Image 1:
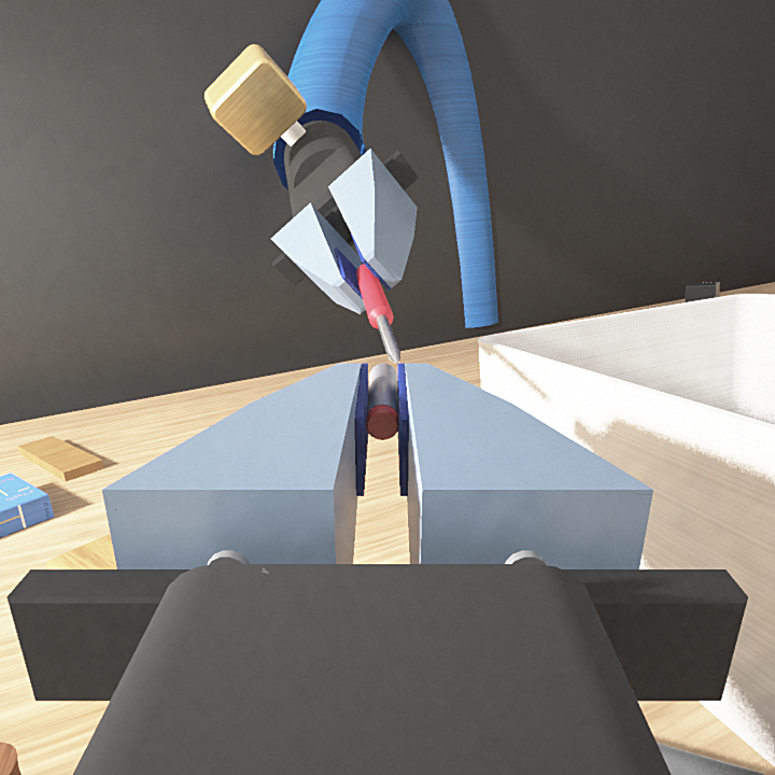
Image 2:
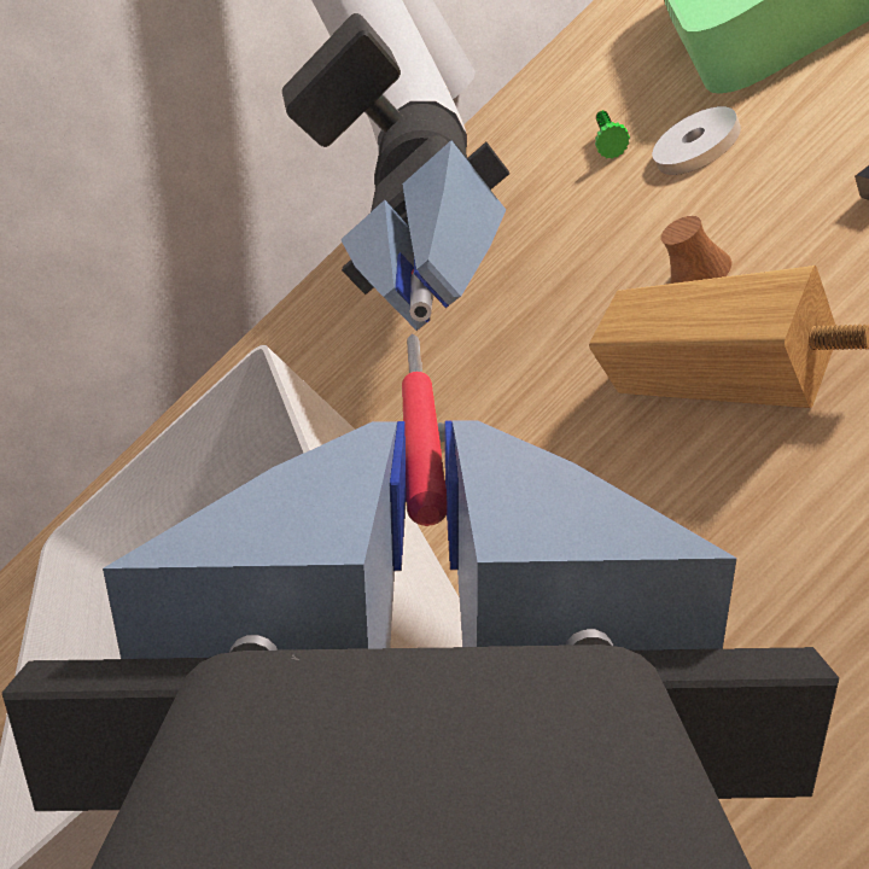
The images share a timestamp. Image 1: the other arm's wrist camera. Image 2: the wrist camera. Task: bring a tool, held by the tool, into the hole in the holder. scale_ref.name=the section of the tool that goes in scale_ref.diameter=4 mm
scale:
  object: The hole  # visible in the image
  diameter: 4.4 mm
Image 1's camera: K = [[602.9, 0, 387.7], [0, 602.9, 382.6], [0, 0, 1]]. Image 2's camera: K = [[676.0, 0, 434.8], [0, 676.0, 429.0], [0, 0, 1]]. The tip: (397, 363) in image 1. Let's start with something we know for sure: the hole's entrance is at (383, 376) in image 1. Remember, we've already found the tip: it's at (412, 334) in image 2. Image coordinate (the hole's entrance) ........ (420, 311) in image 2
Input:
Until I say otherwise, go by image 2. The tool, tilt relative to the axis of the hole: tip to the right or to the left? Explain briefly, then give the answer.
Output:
Tip at (412, 334)
50 mm back along its center line: (418, 399)
If it were straight, that would be at (410, 422)
The difference has a component of 7.8 px to the right
At about 3.75 px/mm, that's 7.8 / 3.75 = 2.1 mm
Its tail end leans asin(2.1 / 50) = 2° that way, so its tip points to the left
Answer: left
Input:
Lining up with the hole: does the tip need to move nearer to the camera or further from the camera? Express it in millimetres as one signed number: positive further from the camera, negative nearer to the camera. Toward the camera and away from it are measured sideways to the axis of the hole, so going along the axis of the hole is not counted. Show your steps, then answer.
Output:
Image 2: tip at (412, 334), hole at (420, 311)
Image 1: tip at (397, 363), hole at (383, 376)
Let g be the gap along the axis, d the offset away from image 2's camera, and s the offset to the right in image 2
s ≈ -2.6 mm
In image 2 it looks 7.5 mm out along the axis: 0.44 g + 0.9 d + 0.01 s = 7.5
In image 1 it looks 3.7 mm out along the axis: 0.34 g - 0.68 d - 0.65 s = 3.7
Solving: g = 11.4 mm, d = 2.8 mm
Answer: -2.8
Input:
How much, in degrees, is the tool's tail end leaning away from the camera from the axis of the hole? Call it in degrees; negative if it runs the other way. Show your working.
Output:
If it were straight, the tool would be seen about 28° from end-on
It's seen about 20° from end-on
Its tail end leans 28 - 20 = 8° nearer to the camera, so its tip points further from the camera
Answer: -8
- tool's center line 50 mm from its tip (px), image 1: (378, 309)
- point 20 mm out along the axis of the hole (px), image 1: (384, 353)
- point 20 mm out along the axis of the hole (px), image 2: (420, 339)
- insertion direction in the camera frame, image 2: [-0.01, -0.59, 0.81]
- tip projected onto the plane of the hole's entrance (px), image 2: (412, 319)
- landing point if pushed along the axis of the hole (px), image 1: (397, 377)
